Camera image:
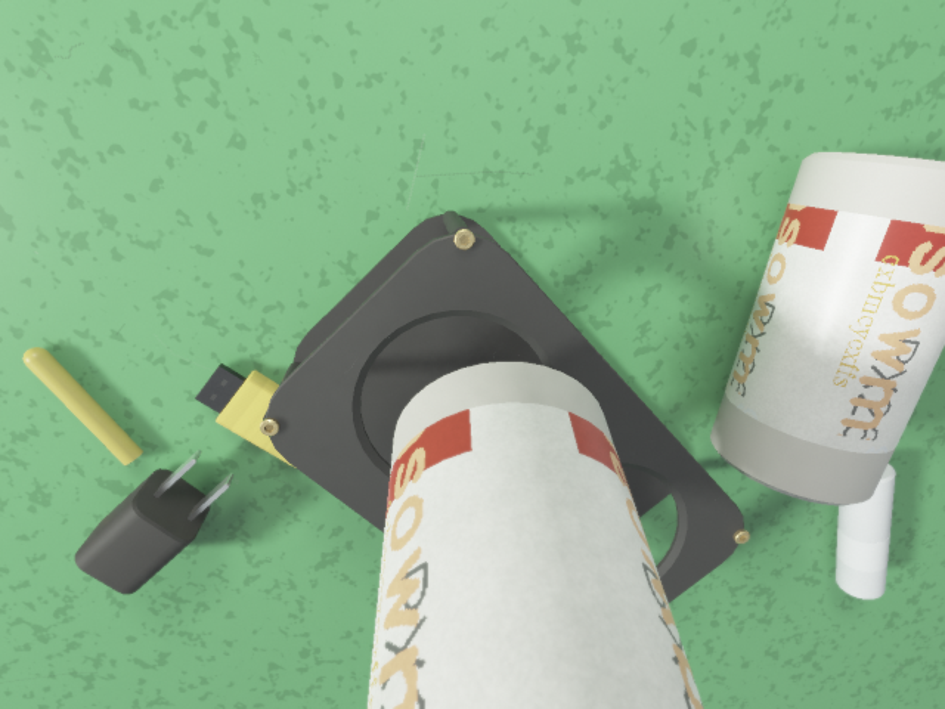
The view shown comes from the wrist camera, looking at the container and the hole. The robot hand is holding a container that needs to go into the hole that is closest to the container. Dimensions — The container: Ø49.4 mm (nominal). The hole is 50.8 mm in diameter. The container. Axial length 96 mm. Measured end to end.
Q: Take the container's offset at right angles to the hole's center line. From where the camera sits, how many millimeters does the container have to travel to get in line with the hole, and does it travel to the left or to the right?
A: 8 mm, to the left

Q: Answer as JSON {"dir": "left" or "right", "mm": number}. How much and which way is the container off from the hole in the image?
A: {"dir": "right", "mm": 8}

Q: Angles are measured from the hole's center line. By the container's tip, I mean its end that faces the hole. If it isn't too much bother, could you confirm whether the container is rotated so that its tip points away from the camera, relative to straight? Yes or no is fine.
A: No

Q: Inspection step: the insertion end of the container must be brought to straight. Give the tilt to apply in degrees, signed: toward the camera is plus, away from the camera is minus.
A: -15°

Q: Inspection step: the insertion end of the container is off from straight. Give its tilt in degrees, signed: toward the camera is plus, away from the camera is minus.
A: 15°

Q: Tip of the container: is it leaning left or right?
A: Right.
